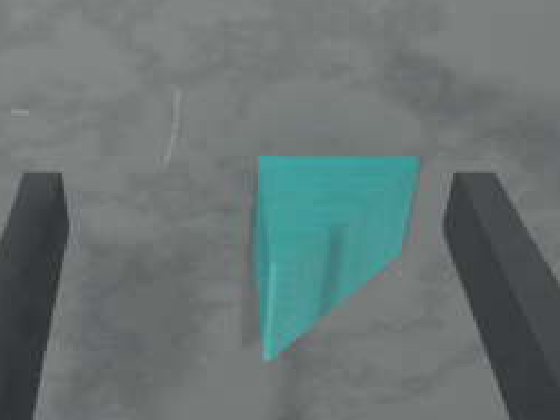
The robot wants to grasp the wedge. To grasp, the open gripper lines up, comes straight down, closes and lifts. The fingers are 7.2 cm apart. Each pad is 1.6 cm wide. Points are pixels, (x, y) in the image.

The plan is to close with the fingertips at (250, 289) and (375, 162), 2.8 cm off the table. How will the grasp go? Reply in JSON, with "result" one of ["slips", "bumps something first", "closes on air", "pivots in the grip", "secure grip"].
{"result": "bumps something first"}
